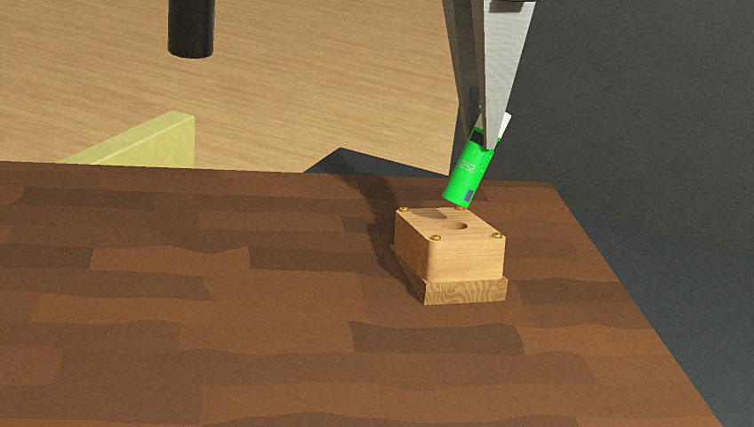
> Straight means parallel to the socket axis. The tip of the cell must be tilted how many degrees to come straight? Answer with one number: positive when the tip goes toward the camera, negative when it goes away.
-12°

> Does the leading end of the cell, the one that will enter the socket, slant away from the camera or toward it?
toward

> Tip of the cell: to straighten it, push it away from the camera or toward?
Away

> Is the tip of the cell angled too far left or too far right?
Too far left

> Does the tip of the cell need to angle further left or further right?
Further right

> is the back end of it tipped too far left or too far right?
right
